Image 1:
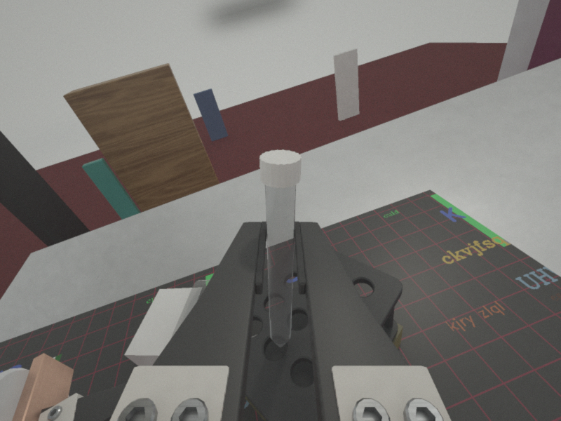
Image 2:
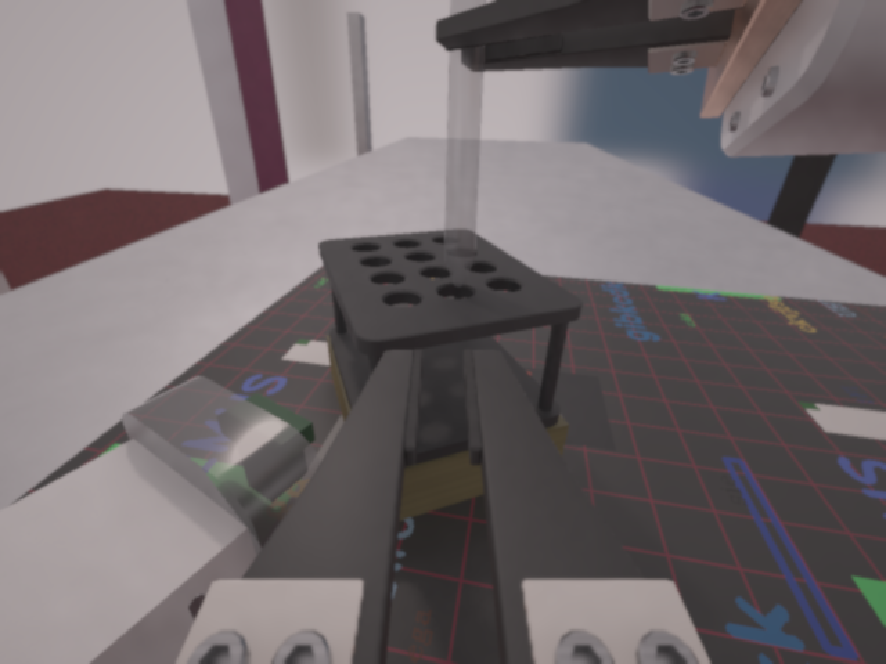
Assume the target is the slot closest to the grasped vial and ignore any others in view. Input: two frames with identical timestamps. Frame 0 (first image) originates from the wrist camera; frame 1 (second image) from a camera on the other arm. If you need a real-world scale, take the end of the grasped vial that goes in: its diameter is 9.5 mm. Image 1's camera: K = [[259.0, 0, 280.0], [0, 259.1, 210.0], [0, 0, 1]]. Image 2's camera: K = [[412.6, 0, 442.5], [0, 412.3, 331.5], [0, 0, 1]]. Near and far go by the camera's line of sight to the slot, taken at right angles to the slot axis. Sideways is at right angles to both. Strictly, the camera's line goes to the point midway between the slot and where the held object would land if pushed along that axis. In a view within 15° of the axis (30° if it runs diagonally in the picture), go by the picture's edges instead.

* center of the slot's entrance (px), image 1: (274, 346)
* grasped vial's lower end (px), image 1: (280, 344)
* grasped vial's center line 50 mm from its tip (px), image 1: (280, 266)
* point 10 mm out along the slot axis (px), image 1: (269, 336)
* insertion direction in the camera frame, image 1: [0.21, 0.77, 0.60]
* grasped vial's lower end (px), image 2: (458, 286)
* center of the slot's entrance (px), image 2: (455, 290)
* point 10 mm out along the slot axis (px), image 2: (457, 259)
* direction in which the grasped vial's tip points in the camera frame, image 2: [-0.02, 0.96, 0.27]
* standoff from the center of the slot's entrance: 0.4 mm
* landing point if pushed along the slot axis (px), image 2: (458, 287)
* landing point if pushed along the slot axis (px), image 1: (280, 345)
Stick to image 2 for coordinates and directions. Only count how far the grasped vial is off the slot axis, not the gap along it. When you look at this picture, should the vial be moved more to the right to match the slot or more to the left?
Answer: left
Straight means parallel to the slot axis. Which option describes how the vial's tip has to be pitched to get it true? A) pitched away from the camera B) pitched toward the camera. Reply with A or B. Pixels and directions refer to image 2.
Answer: A
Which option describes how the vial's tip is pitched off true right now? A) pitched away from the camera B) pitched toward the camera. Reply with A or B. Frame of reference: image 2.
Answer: B
